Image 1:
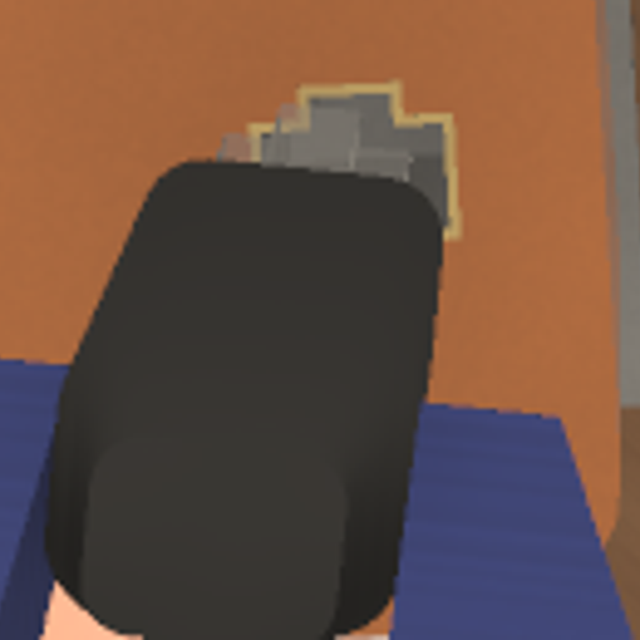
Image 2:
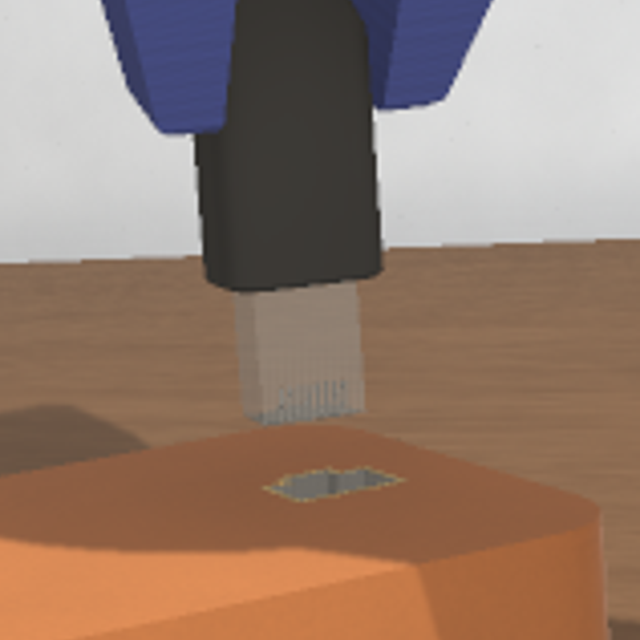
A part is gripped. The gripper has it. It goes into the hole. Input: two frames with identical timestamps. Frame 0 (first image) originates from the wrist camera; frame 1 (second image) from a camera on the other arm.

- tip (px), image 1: (313, 192)
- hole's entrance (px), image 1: (354, 181)
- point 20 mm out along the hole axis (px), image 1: (324, 297)
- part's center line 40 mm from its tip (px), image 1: (233, 474)
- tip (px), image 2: (303, 414)
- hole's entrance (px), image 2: (333, 484)
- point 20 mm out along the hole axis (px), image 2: (318, 303)
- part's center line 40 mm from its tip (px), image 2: (275, 47)
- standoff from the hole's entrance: 8 mm
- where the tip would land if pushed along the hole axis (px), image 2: (309, 483)
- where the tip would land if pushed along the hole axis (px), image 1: (325, 151)
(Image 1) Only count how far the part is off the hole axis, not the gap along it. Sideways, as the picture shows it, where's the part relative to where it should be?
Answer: Too far left
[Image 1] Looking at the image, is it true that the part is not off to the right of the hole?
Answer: Yes
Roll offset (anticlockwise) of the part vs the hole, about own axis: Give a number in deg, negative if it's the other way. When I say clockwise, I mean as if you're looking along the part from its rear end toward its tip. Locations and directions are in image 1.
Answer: -9
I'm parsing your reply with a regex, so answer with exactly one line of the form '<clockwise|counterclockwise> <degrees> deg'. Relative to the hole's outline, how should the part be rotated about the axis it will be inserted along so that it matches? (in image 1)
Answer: counterclockwise 9 deg
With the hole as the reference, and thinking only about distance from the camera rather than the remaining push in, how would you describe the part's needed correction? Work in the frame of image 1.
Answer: Further from the camera
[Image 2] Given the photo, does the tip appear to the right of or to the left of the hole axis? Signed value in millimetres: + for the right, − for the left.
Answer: -3
